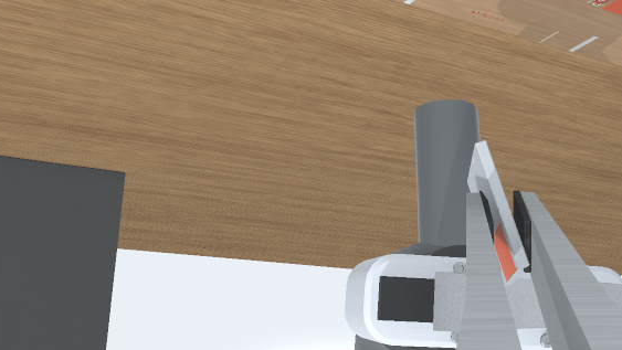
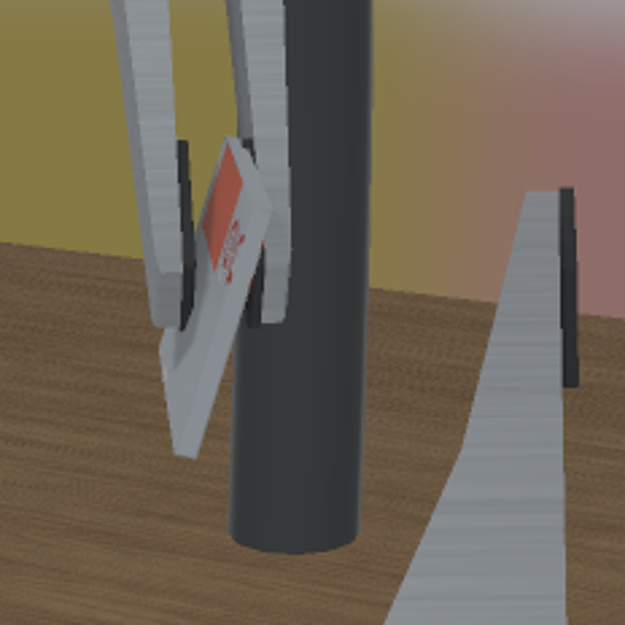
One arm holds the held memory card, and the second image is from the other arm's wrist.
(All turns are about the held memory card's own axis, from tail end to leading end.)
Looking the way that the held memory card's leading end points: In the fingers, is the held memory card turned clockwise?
no

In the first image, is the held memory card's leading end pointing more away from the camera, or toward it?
away

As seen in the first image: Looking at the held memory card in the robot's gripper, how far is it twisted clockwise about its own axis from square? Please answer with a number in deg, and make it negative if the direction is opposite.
-17
